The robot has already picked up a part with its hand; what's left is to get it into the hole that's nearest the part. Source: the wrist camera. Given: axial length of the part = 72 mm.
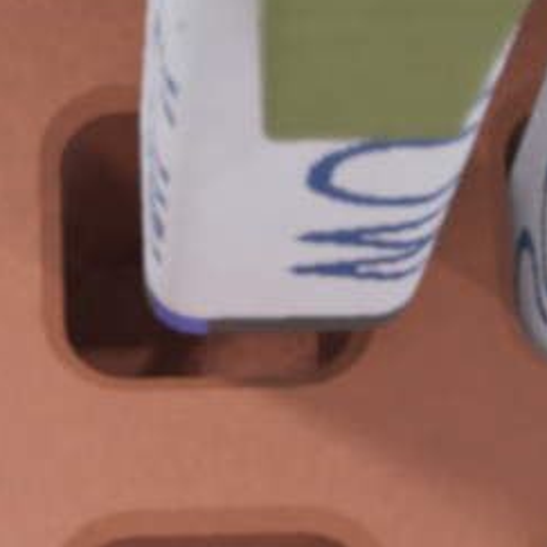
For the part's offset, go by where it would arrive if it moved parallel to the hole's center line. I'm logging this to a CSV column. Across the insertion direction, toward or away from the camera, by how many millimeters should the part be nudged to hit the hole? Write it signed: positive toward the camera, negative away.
1.0
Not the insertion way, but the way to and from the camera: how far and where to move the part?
1.0 mm closer to the camera
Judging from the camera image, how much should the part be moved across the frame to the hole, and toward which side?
4.5 mm toward the left
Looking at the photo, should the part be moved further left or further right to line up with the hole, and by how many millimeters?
Further left, 4.5 mm
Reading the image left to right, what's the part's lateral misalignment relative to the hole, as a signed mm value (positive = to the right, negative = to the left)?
+4.5 mm
